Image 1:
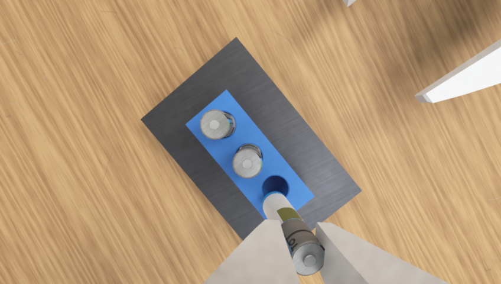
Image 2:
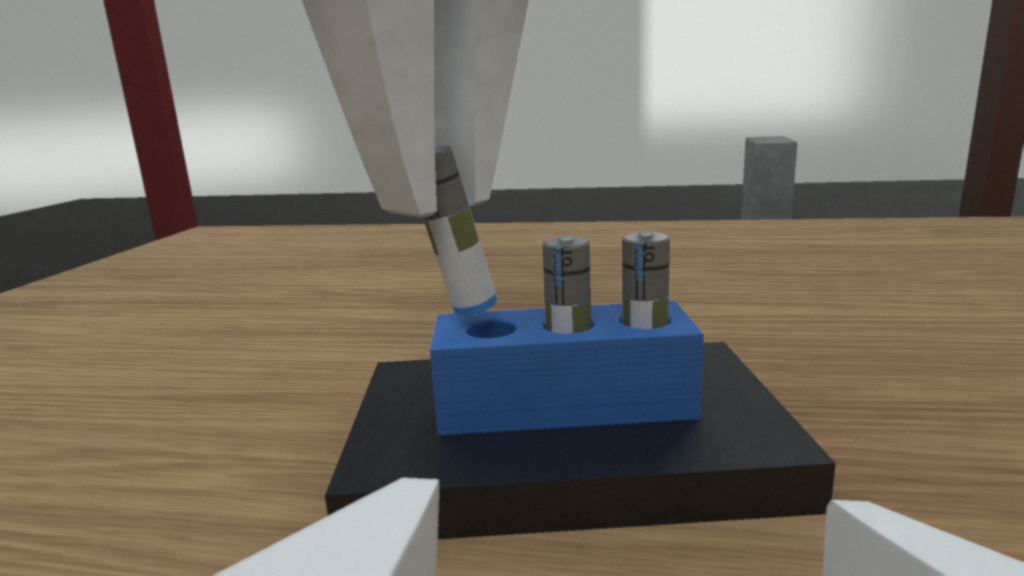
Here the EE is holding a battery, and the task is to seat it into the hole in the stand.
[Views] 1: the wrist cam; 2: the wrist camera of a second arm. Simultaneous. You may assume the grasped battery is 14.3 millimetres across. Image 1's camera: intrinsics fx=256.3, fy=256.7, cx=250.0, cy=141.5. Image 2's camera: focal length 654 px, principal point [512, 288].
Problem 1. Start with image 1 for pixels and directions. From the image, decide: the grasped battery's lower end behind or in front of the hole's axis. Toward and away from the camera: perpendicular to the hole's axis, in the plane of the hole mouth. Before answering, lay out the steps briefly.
Image 1: tip at [274, 203], hole at [275, 188]
Image 2: tip at [475, 306], hole at [490, 328]
Let g be the gap along the axis, d the offset away from image 1's camera, and s the offset to the right in image 1
s ≈ -2.9 mm
In image 1 it looks 7.3 mm out along the axis: 0.25 g + 0.97 d + 0.04 s = 7.3
In image 2 it looks 7.3 mm out along the axis: 0.94 g + 0.15 d - 0.32 s = 7.3
Solving: g = 5.8 mm, d = 6.2 mm
=> Behind

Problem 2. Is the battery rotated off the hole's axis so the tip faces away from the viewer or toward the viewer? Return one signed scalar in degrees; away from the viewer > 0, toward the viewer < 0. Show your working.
If it were straight, the battery would be seen about 17° from end-on
It's seen about 28° from end-on
Its back end leans 28 - 17 = 11° away from the viewer, so its tip points toward the viewer
=> -11

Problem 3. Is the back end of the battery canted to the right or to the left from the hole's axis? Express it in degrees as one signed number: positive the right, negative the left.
9
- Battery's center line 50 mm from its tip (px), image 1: [308, 259]
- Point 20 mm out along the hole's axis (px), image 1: [278, 198]
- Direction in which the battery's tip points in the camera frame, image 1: [-0.17, -0.18, 0.97]
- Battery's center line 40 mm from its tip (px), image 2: [437, 185]
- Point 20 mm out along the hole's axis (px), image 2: [487, 266]
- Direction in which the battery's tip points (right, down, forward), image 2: [0.26, 0.90, 0.36]
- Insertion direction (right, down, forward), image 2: [0.05, 0.95, 0.30]
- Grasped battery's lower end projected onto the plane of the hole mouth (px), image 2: [477, 323]
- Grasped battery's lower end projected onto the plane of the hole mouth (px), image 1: [273, 200]

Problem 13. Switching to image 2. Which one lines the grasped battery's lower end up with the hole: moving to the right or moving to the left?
Right
